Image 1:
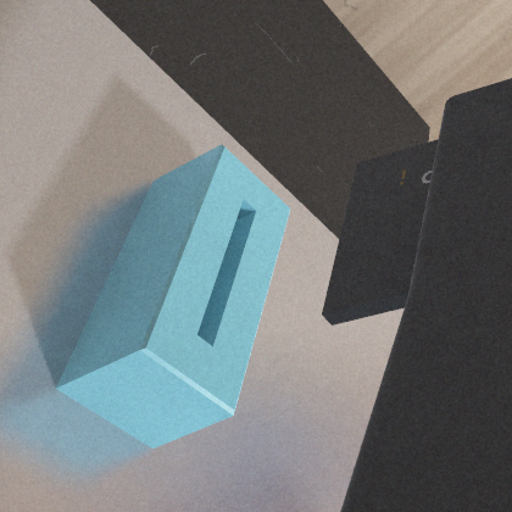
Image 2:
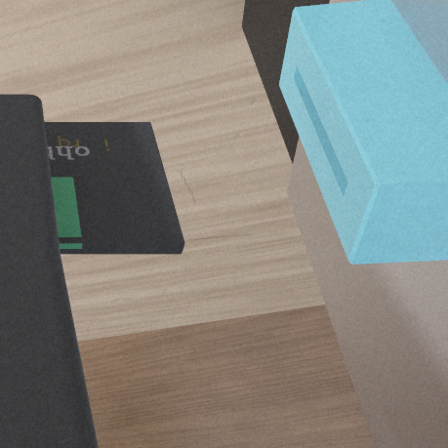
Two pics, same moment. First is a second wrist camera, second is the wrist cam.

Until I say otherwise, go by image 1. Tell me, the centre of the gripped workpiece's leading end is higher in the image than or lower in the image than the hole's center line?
Lower
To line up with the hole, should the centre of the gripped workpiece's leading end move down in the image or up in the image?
Up
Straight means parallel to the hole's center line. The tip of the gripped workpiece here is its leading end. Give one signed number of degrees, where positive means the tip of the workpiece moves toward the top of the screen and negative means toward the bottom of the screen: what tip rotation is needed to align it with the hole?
-9
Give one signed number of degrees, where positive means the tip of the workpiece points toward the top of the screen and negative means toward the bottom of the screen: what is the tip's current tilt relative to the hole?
9
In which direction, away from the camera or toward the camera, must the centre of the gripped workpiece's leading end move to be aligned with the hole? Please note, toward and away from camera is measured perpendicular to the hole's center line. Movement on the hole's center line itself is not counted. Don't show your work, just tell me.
Away
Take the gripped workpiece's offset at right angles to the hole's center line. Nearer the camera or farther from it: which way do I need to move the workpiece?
Farther from it.
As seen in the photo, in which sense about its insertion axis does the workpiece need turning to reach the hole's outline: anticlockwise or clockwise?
clockwise
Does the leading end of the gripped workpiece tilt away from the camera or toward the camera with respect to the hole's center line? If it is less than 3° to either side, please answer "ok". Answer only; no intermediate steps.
ok
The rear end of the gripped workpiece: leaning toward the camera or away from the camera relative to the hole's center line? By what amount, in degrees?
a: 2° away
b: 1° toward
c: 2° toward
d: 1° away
a
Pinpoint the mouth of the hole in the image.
(229, 267)
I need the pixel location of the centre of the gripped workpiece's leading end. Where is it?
(344, 238)
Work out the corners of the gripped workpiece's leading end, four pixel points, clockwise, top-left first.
(356, 163), (364, 174), (330, 325), (320, 315)
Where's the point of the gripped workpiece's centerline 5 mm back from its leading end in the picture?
(381, 228)
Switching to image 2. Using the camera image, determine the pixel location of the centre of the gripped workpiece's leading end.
(165, 182)
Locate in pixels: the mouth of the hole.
(318, 125)
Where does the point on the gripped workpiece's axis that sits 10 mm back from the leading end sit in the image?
(94, 182)
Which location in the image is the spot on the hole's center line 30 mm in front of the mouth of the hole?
(102, 141)
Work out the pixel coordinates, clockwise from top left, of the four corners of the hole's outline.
(296, 64), (348, 182), (343, 196), (293, 79)
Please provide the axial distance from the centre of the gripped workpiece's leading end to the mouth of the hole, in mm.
21.9 mm
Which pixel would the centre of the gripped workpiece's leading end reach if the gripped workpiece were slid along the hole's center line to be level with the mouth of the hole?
(331, 172)
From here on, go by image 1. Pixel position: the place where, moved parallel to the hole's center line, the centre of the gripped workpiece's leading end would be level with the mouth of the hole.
(205, 302)
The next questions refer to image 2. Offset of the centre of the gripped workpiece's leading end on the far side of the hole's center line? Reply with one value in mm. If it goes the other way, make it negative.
-4.0
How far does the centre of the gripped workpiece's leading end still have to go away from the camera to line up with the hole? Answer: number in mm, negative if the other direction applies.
4.0
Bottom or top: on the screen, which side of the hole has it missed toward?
bottom
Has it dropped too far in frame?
Yes
